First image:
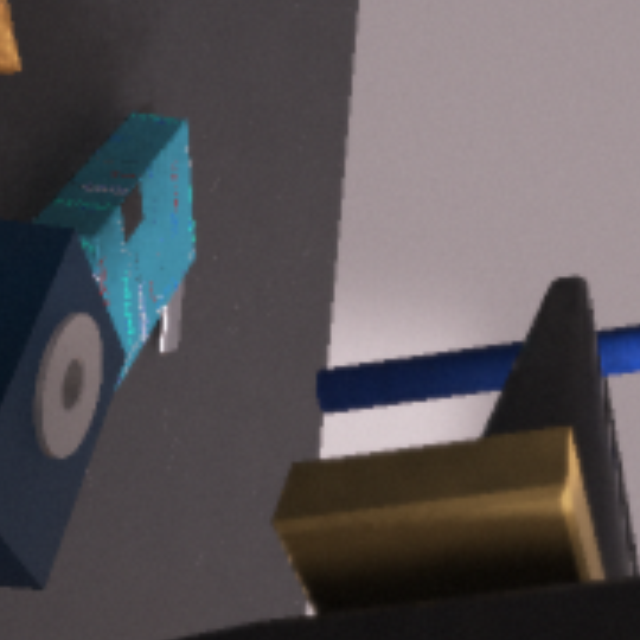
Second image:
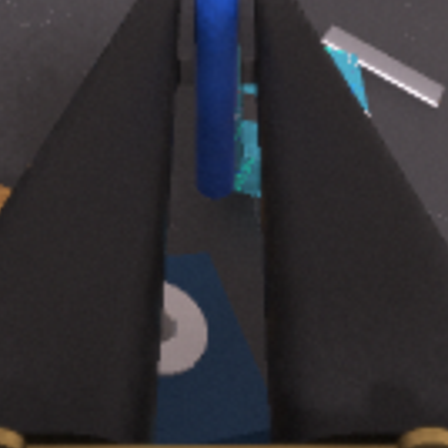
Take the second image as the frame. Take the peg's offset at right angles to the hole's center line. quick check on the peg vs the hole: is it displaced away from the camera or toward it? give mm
away from the camera, 4.8 mm

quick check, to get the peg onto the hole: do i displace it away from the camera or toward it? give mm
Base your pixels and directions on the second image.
toward the camera, 4.8 mm

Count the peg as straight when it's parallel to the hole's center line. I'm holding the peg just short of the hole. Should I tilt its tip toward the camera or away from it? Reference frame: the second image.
Toward the camera.

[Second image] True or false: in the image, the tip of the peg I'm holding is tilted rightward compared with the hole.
True
